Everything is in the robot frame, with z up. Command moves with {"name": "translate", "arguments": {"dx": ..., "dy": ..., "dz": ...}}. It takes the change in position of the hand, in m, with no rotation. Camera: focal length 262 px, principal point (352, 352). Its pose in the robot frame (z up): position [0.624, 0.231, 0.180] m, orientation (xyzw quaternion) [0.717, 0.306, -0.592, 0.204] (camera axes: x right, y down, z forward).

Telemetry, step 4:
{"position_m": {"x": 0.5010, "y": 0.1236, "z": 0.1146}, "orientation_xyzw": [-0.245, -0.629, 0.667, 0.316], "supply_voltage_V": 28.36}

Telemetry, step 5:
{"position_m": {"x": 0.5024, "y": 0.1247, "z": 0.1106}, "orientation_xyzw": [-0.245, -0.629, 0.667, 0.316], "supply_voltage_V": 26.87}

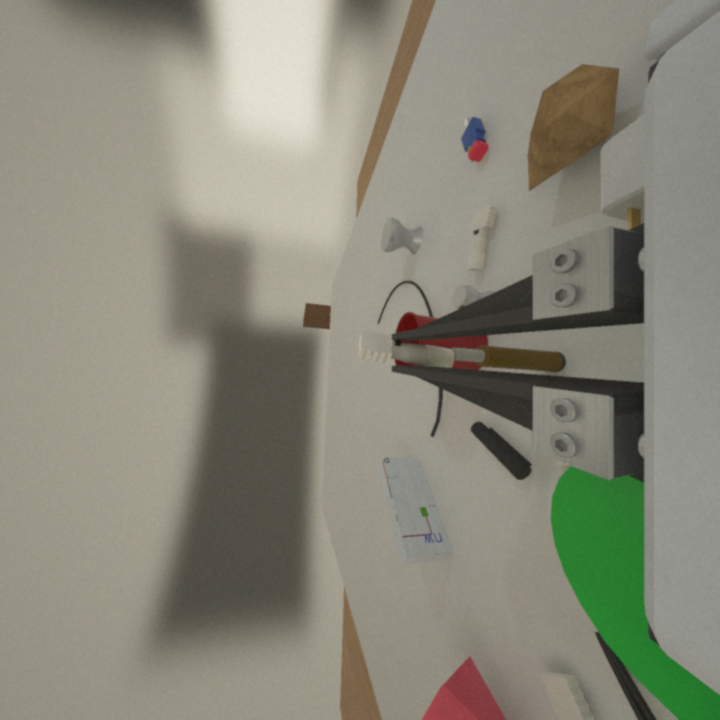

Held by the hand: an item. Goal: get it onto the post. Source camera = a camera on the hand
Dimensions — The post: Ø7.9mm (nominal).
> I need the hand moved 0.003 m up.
{"name": "translate", "arguments": {"dx": 0.0000, "dy": 0.0000, "dz": 0.0030}}
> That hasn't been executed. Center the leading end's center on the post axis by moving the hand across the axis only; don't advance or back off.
{"name": "translate", "arguments": {"dx": -0.0030, "dy": 0.0033, "dz": 0.0000}}
